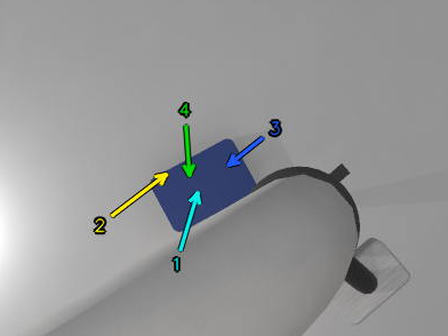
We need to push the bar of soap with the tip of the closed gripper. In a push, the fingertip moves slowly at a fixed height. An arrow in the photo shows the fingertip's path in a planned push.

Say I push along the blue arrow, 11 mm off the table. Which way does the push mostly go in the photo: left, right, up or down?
left

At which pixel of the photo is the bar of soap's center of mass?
(204, 184)

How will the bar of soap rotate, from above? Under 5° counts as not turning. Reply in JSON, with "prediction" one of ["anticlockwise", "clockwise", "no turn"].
{"prediction": "no turn"}
